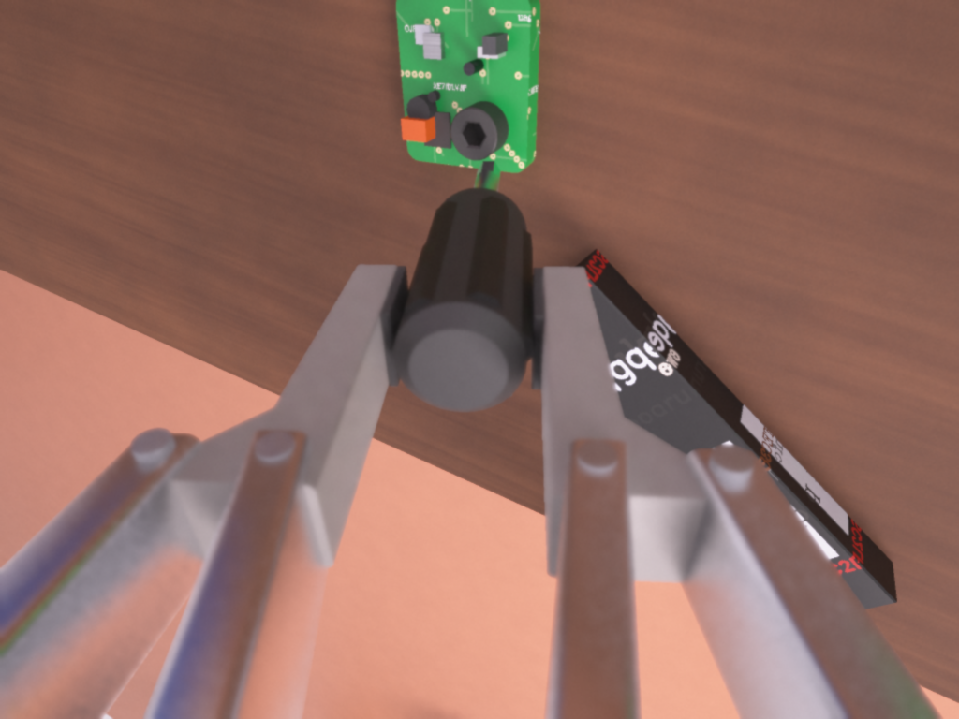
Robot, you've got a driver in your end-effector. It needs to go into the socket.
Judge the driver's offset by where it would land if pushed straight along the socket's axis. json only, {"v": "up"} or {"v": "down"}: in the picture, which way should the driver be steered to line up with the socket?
{"v": "up"}

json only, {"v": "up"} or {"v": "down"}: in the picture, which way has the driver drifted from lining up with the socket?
{"v": "down"}

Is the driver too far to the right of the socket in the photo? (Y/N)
Y

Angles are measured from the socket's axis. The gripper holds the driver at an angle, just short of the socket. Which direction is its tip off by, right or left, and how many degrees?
Left, 21 degrees

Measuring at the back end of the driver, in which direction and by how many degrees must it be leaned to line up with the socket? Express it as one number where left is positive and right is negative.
+21°

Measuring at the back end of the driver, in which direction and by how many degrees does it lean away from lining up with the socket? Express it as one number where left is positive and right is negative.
-21°
